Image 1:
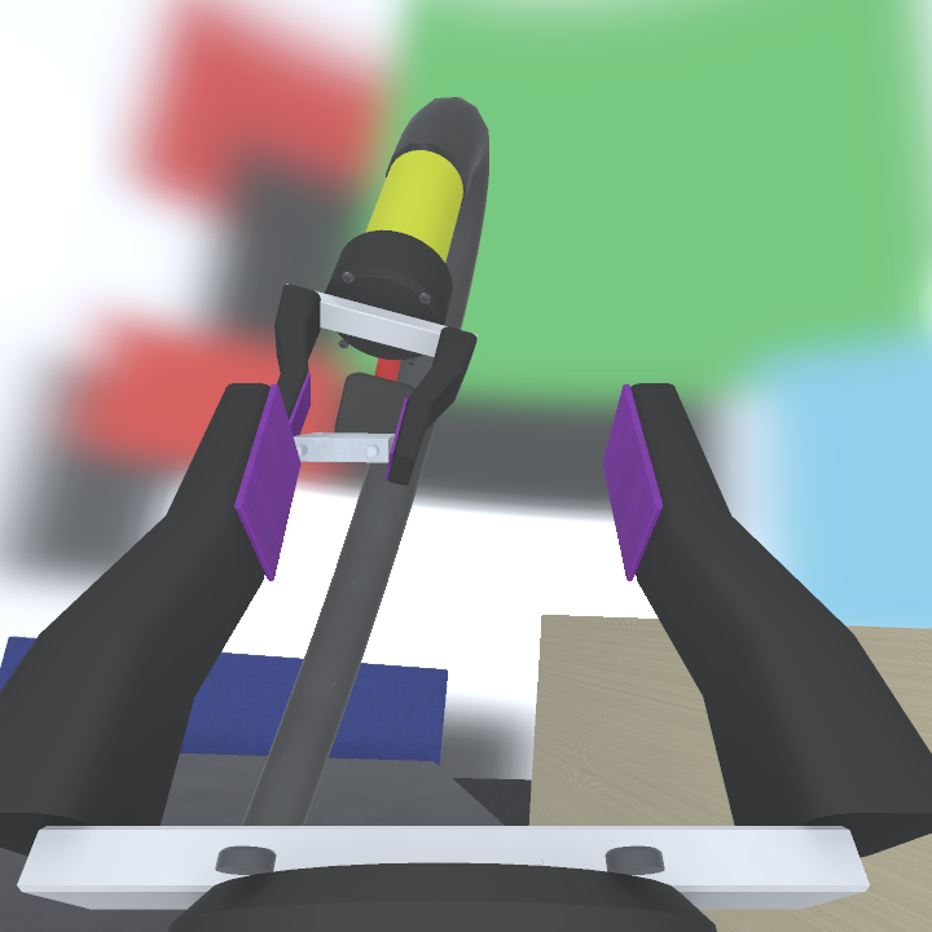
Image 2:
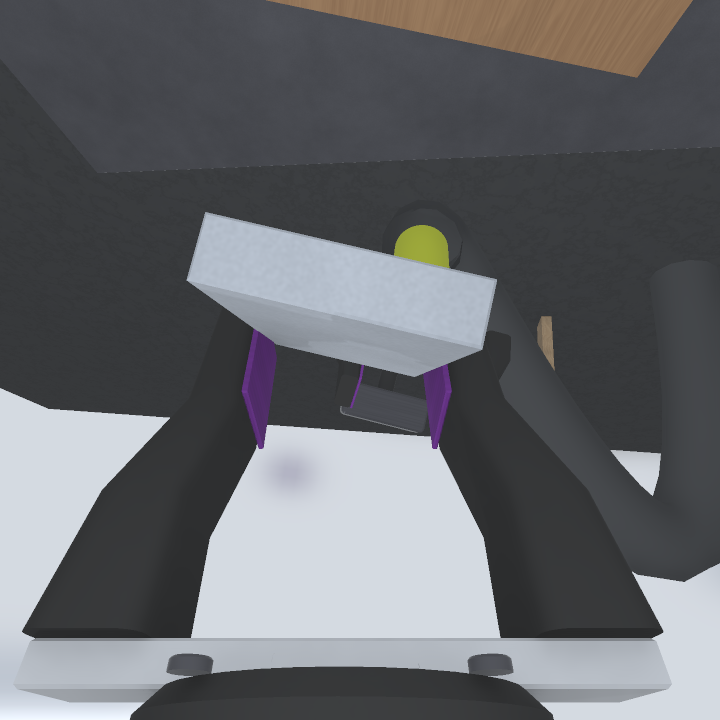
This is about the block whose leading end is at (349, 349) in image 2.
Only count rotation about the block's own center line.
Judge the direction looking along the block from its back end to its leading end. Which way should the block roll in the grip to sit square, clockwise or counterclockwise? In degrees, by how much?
13° counterclockwise
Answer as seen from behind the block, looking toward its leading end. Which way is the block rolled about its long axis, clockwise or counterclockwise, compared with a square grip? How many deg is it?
13° clockwise
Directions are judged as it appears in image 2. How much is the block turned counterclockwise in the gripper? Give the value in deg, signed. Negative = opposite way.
-13
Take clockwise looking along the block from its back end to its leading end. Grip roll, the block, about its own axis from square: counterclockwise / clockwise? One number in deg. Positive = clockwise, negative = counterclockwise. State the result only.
13
